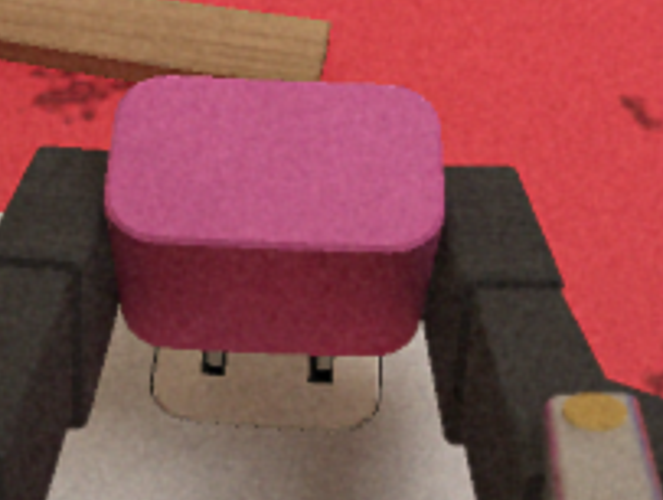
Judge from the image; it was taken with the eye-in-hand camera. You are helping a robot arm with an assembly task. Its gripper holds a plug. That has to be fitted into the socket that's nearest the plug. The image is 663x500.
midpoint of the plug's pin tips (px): (270, 345)
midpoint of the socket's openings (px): (268, 354)
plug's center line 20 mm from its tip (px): (272, 265)
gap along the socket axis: 0.0028 m
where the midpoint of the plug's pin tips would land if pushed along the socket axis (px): (269, 359)
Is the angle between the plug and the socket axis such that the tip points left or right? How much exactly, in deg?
0°
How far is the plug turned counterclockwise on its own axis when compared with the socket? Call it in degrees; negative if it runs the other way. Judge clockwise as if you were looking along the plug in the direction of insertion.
+2
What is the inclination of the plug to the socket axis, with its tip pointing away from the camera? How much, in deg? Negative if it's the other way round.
+11
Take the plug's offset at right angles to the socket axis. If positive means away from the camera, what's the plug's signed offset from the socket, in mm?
-0.8 mm
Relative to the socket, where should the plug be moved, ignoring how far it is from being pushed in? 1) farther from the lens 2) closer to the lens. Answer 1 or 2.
1
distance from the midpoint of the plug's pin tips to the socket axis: 0.0008 m
